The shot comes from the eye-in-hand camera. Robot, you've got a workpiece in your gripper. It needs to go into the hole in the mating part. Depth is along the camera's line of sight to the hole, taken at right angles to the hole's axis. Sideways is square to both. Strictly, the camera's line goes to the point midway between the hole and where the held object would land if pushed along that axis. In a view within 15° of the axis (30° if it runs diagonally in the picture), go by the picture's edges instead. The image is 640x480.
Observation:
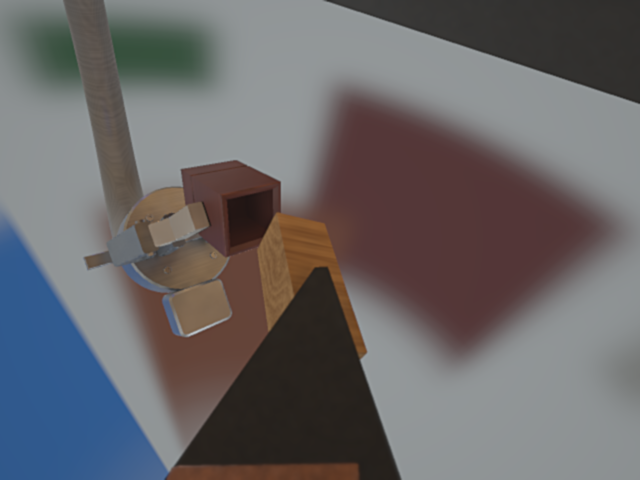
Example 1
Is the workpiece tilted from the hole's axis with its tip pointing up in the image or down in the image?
Up
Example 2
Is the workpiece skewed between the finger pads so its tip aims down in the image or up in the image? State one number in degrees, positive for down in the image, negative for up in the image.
-24
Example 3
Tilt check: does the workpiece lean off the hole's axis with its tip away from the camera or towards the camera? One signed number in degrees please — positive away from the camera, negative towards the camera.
9
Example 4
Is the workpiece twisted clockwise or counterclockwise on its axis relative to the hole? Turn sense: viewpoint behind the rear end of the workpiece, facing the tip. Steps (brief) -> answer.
Across its tip, its midline runs from [267, 231] to [312, 240]
Matched to the hole, that would run from [265, 236] to [314, 235]
So it's rolled about 17° clockwise
=> Clockwise
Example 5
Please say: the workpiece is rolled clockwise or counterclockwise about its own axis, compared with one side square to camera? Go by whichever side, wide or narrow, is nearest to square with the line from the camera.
Clockwise
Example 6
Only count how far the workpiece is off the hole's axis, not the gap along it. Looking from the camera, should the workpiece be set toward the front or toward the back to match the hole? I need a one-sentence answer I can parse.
It should be set toward the front.
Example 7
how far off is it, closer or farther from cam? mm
farther, 7.1 mm
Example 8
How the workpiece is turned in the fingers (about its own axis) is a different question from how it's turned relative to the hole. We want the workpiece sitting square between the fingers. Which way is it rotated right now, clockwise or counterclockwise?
Right now it's rotated clockwise, by 27°.
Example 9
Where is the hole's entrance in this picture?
[253, 219]
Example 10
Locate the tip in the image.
[290, 235]
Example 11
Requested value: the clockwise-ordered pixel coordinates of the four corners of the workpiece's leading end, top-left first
[277, 212], [322, 223], [302, 256], [258, 248]
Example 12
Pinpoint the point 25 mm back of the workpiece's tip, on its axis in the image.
[300, 278]
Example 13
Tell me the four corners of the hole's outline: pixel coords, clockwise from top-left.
[228, 200], [275, 190], [275, 235], [232, 249]
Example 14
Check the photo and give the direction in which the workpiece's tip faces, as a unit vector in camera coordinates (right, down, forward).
[-0.21, -0.69, 0.69]
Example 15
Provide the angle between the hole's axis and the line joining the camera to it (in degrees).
39°
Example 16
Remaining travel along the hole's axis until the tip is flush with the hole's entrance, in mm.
19.2 mm
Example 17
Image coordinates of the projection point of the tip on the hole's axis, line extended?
[277, 234]
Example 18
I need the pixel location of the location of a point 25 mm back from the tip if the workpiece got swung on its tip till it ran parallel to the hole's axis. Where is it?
[327, 259]
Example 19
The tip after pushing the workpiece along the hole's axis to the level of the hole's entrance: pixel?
[266, 220]
